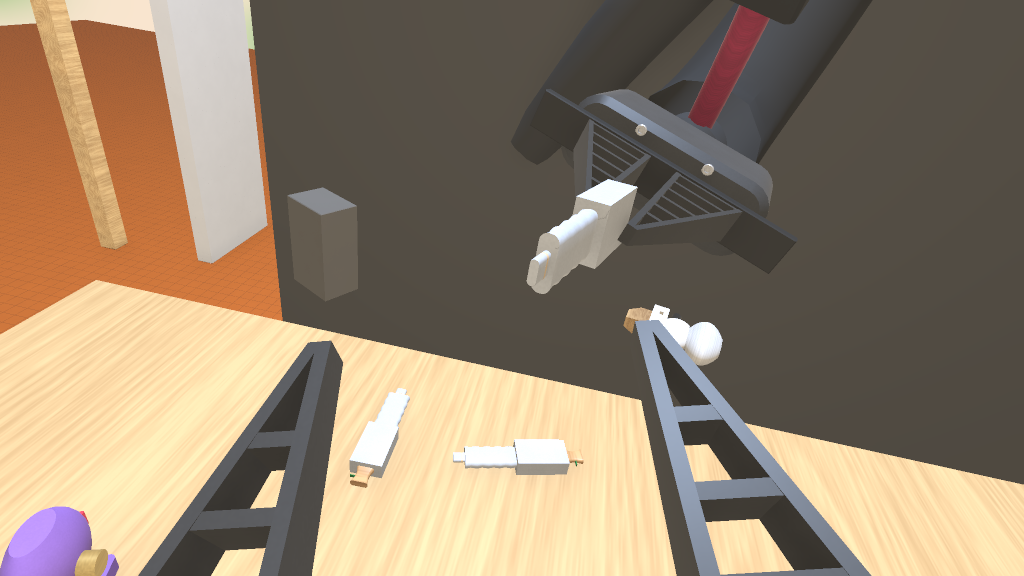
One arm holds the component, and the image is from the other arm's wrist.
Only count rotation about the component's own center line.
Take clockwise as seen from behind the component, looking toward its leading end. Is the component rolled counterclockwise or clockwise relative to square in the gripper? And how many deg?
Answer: 17.1 degrees clockwise
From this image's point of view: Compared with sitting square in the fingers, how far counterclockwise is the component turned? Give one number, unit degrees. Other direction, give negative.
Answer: 17.1
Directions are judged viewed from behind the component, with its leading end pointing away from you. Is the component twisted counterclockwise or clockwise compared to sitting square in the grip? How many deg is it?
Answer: 17.1 degrees clockwise
